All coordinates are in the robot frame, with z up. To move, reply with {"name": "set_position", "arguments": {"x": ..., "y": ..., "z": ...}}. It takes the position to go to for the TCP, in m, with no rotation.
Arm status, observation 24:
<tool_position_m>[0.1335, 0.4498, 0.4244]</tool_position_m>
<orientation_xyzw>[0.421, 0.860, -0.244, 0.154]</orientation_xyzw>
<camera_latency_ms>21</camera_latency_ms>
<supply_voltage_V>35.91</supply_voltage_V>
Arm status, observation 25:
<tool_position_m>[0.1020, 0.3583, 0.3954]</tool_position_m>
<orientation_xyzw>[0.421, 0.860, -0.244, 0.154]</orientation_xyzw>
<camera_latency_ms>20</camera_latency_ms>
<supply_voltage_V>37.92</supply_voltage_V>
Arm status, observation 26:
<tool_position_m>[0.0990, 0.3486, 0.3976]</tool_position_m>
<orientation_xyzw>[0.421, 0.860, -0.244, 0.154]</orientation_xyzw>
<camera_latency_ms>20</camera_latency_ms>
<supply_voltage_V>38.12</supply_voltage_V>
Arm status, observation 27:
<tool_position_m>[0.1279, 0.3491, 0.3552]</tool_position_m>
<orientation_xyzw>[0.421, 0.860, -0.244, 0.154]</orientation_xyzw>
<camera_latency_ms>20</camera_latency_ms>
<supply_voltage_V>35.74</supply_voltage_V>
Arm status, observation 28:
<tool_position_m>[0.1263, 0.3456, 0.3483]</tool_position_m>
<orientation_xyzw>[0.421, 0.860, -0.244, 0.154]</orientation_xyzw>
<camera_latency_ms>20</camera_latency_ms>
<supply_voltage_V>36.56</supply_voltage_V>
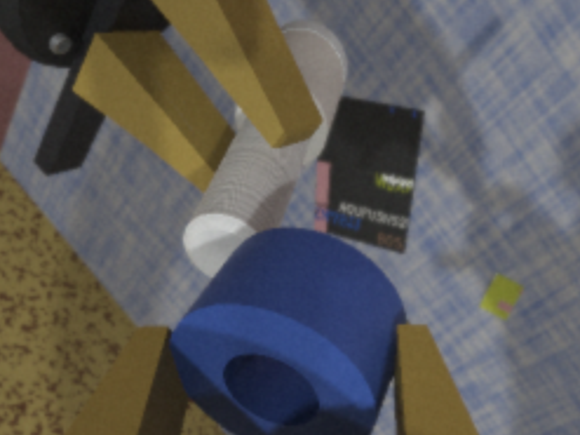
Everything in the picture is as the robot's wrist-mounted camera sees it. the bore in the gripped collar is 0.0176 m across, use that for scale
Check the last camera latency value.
20 ms
